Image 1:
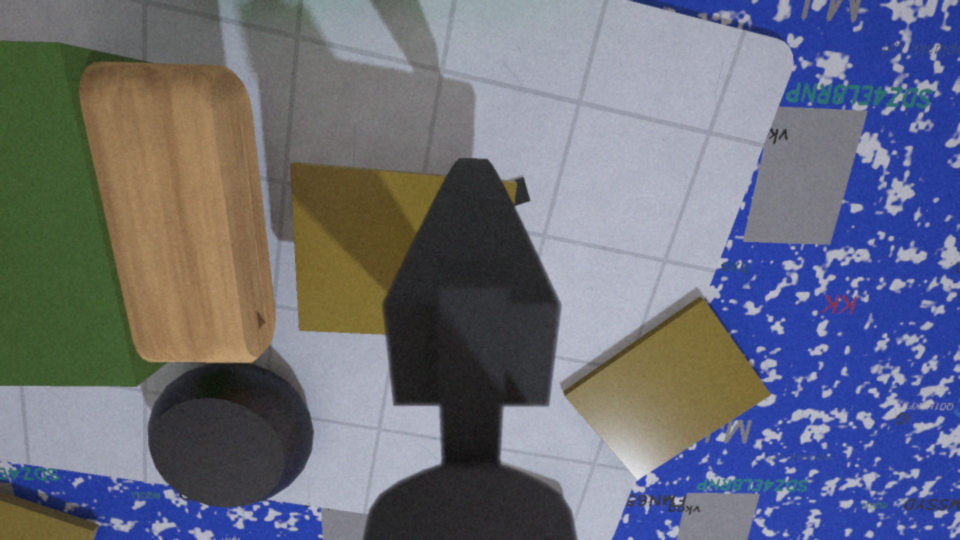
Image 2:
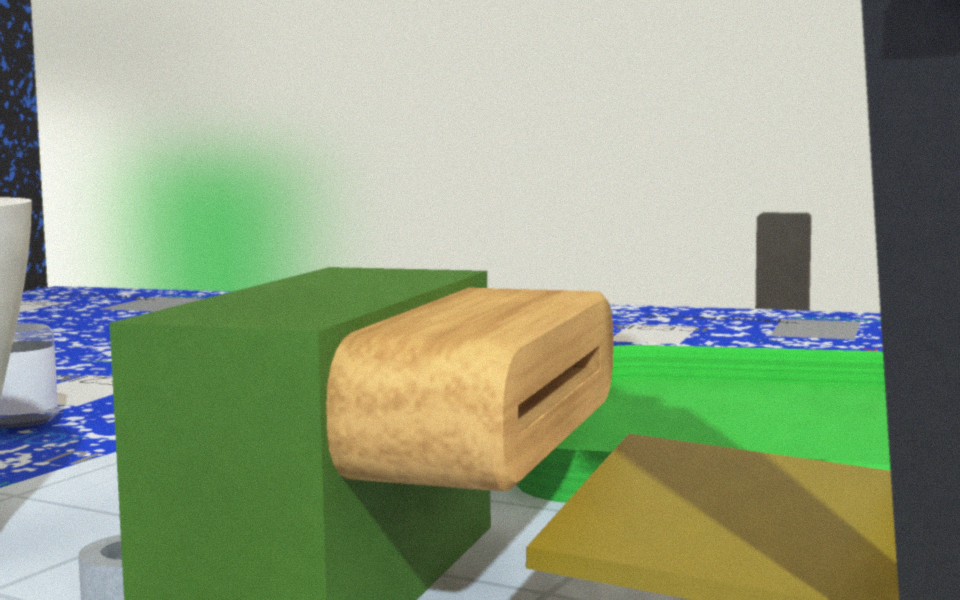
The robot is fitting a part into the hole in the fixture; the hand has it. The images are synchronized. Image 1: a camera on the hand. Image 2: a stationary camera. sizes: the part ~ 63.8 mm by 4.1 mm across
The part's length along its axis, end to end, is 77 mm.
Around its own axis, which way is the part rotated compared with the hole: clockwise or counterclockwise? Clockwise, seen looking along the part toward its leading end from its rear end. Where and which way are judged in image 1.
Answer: counterclockwise
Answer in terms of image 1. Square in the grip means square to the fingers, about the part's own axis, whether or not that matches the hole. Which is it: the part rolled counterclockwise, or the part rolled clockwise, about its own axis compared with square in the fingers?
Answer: clockwise
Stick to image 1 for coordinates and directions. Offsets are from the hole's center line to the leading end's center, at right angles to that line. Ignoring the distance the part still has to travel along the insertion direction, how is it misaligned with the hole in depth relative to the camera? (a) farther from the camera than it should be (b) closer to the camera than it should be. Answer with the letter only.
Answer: a
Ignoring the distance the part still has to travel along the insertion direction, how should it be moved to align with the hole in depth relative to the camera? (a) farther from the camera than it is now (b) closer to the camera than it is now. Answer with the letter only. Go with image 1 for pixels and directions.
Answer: b
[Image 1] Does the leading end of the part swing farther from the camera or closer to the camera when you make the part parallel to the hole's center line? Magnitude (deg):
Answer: farther, 4.3 deg
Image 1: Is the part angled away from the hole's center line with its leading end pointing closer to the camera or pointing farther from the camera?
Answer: closer
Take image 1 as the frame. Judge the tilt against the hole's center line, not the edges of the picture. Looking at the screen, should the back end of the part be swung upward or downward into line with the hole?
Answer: upward
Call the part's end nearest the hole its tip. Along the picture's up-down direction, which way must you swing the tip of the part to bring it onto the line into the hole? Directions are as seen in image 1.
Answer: Downward
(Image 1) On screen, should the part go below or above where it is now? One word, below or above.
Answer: above
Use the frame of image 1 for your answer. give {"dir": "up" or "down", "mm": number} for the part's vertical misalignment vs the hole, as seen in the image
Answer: {"dir": "down", "mm": 6.8}
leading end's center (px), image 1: (296, 251)
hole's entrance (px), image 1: (250, 230)
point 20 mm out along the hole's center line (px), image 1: (314, 231)
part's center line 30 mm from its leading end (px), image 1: (379, 256)
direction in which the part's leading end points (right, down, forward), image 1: [-0.99, -0.06, -0.11]
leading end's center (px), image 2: (582, 493)
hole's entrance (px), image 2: (564, 385)
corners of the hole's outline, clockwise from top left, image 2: (518, 406), (600, 345), (600, 368), (518, 435)
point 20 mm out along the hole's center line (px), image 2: (662, 390)
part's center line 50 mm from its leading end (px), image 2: (847, 536)
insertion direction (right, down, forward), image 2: [-0.95, -0.03, 0.32]
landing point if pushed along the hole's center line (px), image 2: (549, 490)
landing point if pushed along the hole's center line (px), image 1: (277, 251)
